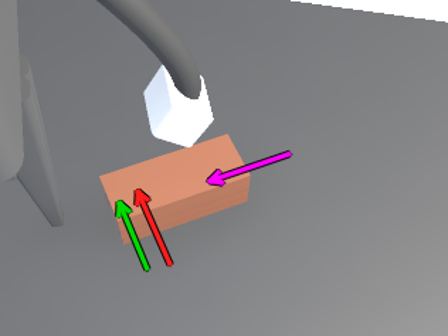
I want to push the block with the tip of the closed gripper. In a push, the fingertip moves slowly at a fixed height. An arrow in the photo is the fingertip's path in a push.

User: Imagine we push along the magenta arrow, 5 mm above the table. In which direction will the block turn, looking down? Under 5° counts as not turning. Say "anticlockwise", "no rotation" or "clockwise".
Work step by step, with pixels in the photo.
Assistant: The push goes from [289, 154] to [209, 181].
In the photo, it goes mostly left.
The center of mass is at [175, 189]. Projected to the push's height, it's at [176, 197].
The push's line passes through the center of mass.
Pushing left, through the center of mass, slides it with almost no turn.
Answer: no rotation
